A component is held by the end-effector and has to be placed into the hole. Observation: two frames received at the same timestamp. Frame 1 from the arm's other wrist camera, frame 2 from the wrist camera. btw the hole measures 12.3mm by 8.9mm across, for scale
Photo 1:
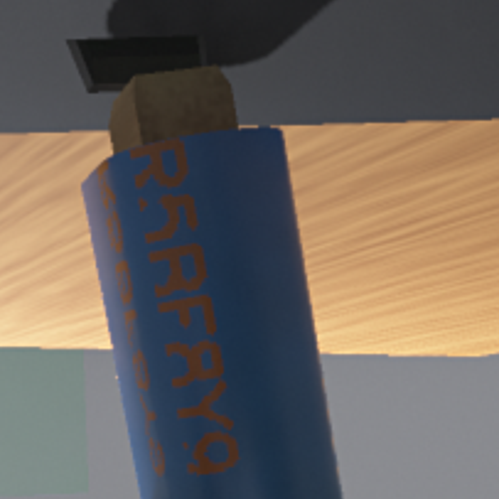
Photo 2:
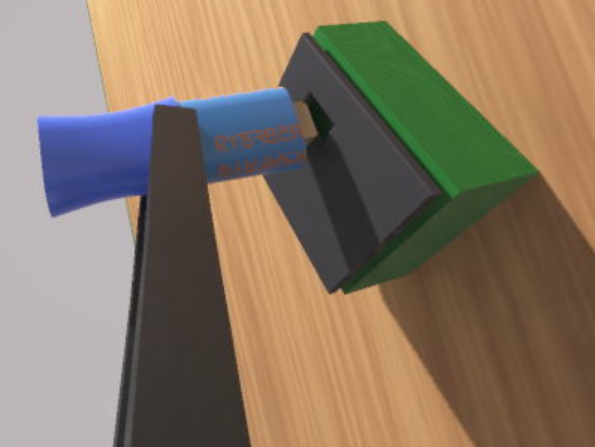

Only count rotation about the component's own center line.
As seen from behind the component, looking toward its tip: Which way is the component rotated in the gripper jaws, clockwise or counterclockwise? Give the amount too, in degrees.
Clockwise, 15.7°
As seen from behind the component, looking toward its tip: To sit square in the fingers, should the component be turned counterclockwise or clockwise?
Counterclockwise
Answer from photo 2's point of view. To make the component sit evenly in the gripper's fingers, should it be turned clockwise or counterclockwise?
Counterclockwise
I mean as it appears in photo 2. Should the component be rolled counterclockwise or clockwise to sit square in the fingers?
Counterclockwise
